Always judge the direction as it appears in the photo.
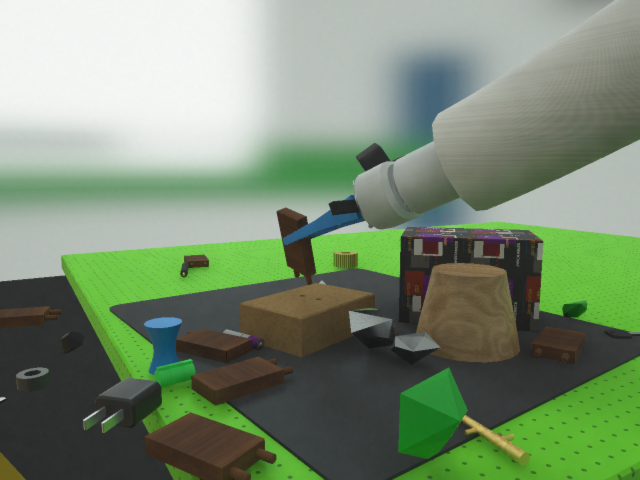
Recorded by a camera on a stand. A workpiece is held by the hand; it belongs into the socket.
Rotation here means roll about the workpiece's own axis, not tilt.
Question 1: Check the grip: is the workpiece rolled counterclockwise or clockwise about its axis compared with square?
Clockwise
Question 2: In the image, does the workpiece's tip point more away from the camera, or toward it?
Away
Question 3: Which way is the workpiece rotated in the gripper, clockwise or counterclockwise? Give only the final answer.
Clockwise
